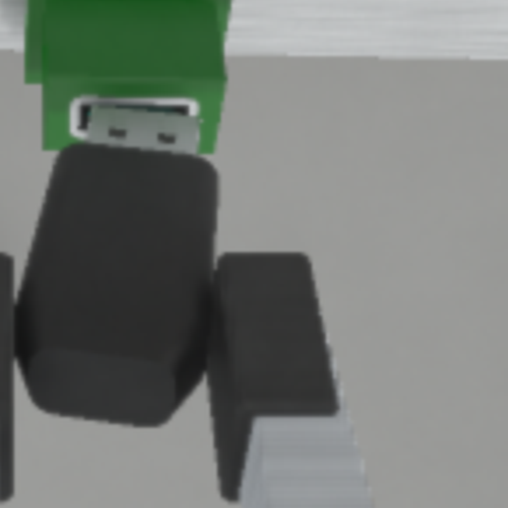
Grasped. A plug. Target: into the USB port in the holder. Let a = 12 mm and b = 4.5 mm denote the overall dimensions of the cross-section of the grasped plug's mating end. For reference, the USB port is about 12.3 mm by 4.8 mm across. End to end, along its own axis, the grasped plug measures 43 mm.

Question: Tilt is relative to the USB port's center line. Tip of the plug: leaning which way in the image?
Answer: Right
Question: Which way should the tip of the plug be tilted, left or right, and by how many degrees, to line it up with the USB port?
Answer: Left, 8 degrees
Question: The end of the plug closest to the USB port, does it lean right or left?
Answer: It leans right.
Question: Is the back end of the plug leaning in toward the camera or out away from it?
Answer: toward
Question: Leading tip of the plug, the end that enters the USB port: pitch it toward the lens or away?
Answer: Toward the lens
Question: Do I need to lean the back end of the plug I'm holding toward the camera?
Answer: No.
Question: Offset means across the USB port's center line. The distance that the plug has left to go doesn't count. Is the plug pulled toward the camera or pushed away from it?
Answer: pulled
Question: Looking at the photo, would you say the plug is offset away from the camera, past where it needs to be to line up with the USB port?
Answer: No
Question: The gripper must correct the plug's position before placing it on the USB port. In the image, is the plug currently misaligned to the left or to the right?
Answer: To the right
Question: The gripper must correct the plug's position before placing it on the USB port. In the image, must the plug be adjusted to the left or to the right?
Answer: To the left
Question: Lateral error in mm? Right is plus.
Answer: 1.3 mm
